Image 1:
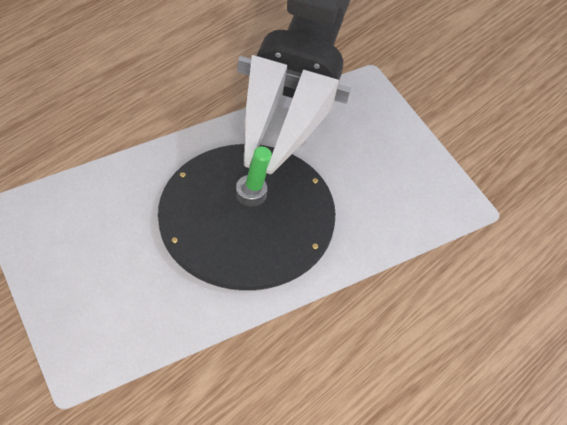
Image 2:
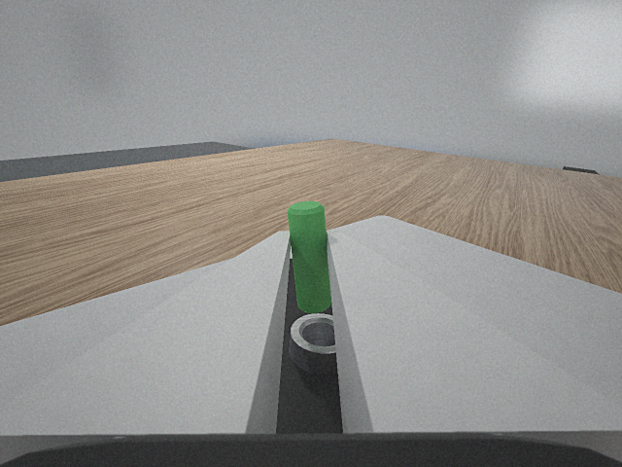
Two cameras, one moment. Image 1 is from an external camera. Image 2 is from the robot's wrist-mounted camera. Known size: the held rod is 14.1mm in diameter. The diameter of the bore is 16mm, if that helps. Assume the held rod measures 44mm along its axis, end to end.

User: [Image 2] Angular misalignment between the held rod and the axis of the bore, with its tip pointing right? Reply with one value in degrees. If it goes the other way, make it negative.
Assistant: 9

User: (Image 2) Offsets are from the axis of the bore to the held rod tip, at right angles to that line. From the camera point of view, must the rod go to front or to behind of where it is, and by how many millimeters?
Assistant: To front, 4.3 mm

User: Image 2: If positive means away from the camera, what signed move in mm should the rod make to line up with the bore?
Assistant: -4.3 mm
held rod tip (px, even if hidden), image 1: (254, 184)
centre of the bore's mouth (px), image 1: (251, 186)
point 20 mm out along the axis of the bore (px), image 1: (251, 171)
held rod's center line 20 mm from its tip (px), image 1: (258, 170)
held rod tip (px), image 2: (314, 306)
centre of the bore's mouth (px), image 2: (321, 331)
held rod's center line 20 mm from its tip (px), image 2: (310, 262)
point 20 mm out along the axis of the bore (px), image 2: (326, 289)
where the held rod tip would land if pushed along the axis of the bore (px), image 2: (313, 324)
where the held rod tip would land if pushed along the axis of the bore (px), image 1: (253, 191)

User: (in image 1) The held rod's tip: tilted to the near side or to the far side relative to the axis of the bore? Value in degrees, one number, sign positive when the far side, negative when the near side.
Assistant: 3

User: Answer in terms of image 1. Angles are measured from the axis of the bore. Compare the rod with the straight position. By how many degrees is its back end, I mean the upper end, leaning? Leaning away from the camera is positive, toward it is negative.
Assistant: -3°
